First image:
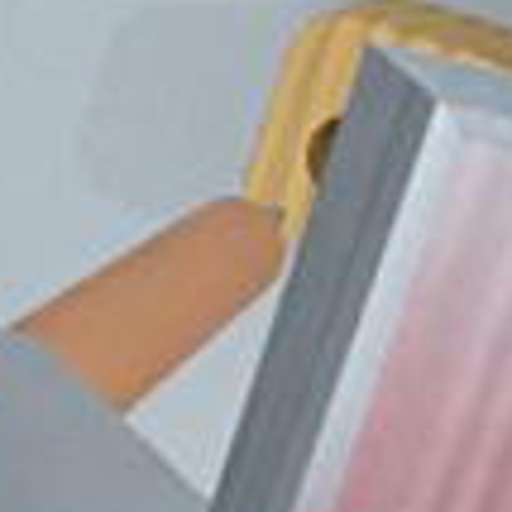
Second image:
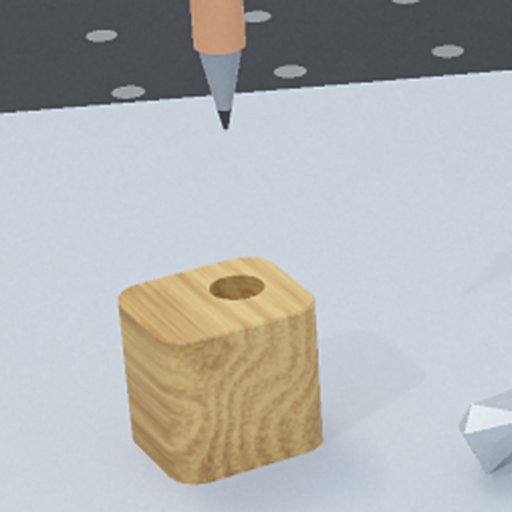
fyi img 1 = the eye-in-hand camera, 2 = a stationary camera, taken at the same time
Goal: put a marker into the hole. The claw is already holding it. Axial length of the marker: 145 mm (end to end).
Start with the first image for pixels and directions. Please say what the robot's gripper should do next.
It's lined up and straight, so push it straight in.
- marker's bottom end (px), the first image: (279,213)
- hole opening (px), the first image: (352,159)
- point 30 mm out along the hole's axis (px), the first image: (305,195)
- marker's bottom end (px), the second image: (225,128)
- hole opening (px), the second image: (237,287)
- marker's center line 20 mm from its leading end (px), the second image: (220,51)
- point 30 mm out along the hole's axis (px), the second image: (228,179)
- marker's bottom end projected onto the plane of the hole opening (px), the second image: (237,287)
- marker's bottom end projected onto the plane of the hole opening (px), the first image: (351,159)
